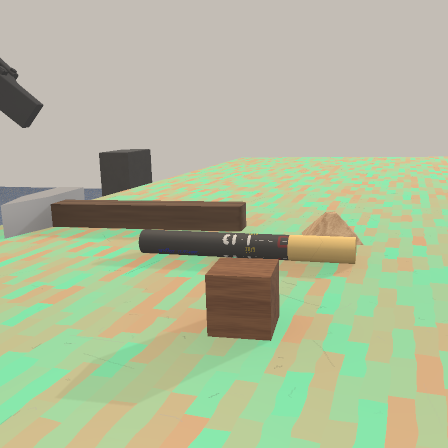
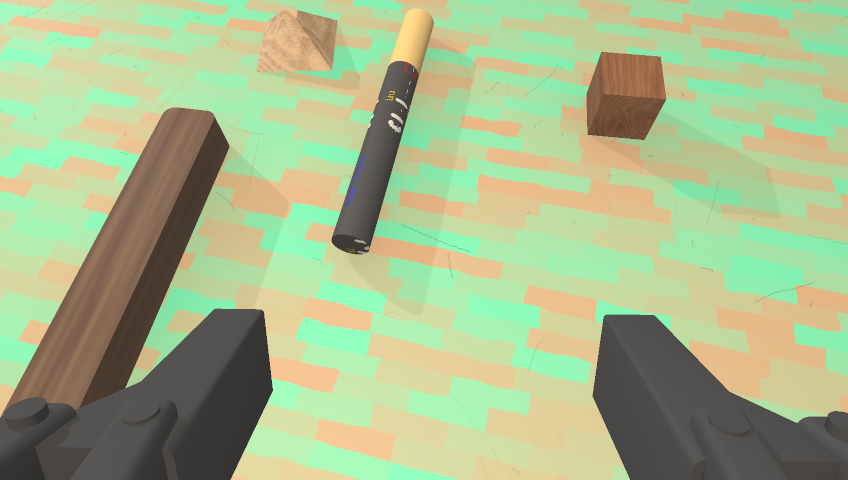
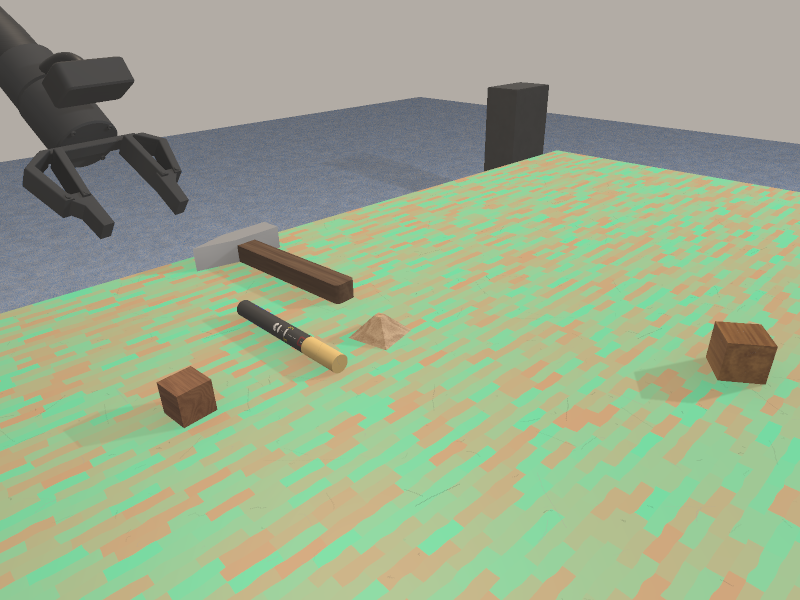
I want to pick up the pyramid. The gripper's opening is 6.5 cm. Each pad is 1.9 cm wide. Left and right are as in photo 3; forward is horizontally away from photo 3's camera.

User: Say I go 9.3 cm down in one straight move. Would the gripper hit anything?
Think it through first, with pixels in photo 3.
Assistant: Path of the gripper's tip: (146, 218) to (167, 309)
Height above the table: 9.4 cm to 0.1 cm
After 8.7 cm, a finger hits the table at (133, 323).
Answer: Yes
